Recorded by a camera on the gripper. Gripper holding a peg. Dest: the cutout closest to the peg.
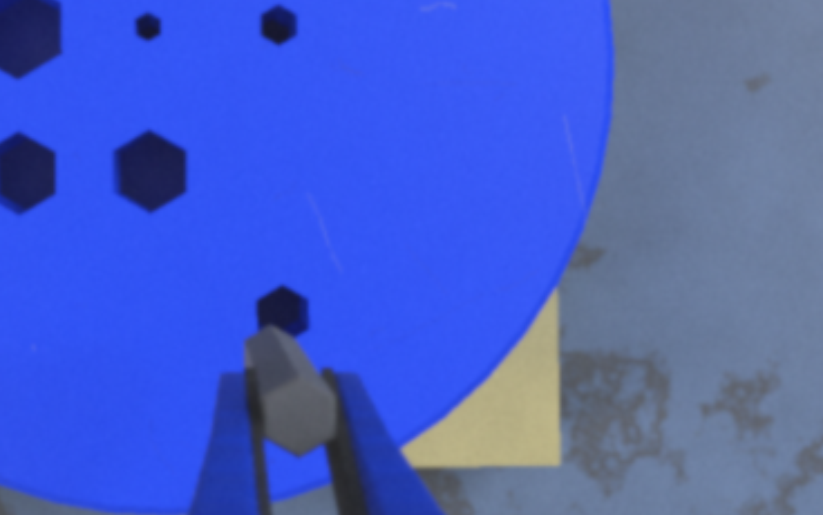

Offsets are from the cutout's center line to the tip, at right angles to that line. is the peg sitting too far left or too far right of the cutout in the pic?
too far left

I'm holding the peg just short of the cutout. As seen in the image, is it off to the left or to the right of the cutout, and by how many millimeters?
To the left, 3.9 mm

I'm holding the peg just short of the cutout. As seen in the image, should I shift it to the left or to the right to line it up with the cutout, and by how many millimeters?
To the right, 3.9 mm

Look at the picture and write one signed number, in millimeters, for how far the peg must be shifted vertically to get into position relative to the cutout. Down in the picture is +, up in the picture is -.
-3.2 mm

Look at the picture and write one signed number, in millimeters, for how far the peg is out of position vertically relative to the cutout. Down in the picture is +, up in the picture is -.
+3.2 mm

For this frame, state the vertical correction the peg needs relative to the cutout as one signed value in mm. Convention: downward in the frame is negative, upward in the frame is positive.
+3.2 mm
